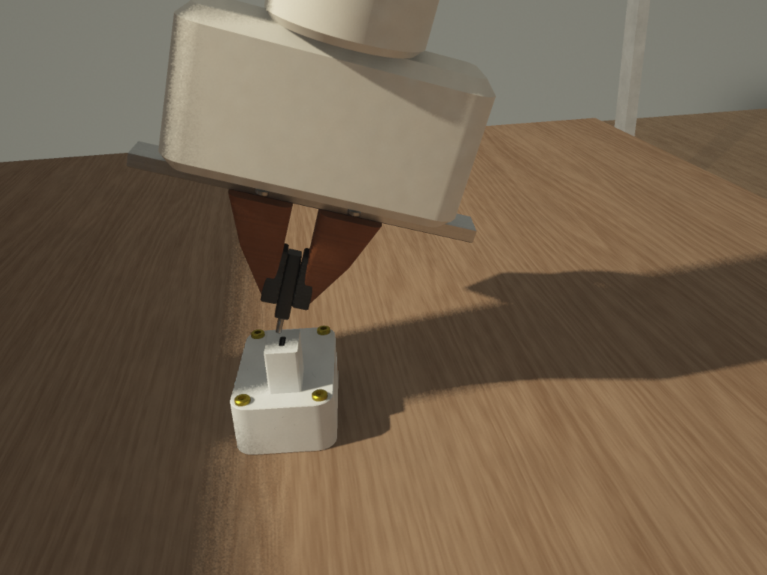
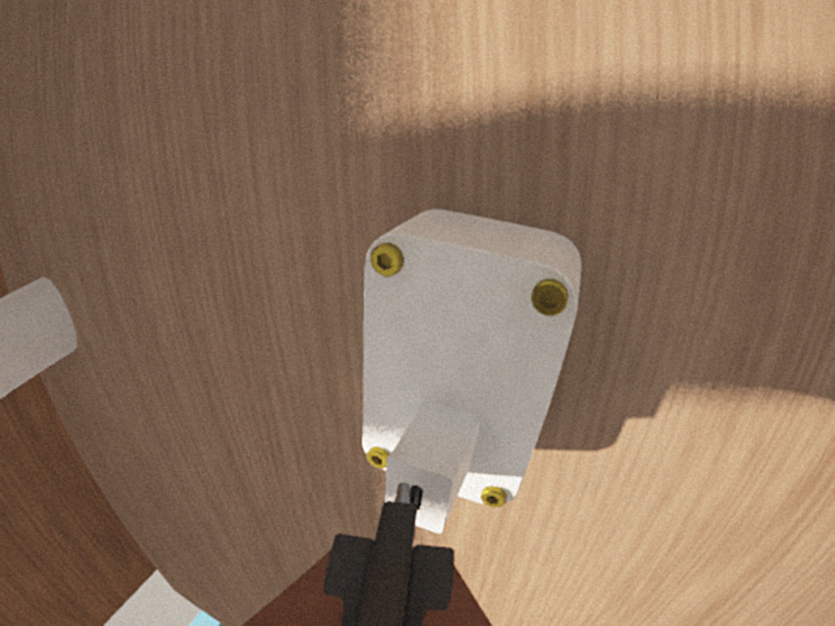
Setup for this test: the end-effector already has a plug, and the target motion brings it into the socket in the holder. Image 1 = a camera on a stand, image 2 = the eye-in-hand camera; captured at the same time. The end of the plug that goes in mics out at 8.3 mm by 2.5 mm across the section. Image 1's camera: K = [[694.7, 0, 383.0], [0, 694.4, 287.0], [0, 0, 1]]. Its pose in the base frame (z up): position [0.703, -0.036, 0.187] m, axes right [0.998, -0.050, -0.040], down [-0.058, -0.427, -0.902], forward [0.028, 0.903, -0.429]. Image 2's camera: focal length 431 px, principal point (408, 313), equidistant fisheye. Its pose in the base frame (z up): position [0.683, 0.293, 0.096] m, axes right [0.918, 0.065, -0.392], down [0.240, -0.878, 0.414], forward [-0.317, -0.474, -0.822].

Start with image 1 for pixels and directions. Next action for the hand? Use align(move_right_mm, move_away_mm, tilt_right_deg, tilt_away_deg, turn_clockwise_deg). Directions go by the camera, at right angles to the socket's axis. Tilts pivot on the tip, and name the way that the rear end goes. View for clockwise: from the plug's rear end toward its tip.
align(1.0, -3.7, -18, -7, 2)
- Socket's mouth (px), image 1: (282, 341)
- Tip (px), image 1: (278, 330)
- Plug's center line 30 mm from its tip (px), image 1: (293, 263)
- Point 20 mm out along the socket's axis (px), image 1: (277, 298)
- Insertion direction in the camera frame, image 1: [0.04, 0.90, 0.43]
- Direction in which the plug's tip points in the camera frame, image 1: [-0.24, 0.94, 0.25]
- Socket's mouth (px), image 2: (415, 498)
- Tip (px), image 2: (403, 497)
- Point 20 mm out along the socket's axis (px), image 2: (372, 574)
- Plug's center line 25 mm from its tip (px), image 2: (385, 601)
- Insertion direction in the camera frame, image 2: [0.39, -0.41, 0.82]
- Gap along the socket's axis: 3.4 mm
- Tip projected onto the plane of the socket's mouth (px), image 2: (410, 485)
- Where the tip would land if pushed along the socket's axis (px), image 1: (279, 337)
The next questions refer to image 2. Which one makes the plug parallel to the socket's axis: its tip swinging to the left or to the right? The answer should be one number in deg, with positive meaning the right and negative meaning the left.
+14
